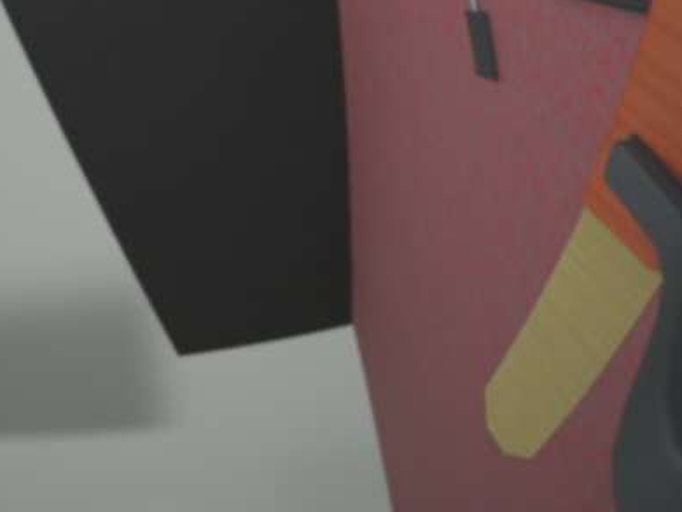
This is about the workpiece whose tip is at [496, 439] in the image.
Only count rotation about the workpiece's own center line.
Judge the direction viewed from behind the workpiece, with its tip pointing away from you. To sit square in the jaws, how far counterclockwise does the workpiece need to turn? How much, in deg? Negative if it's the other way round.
-12
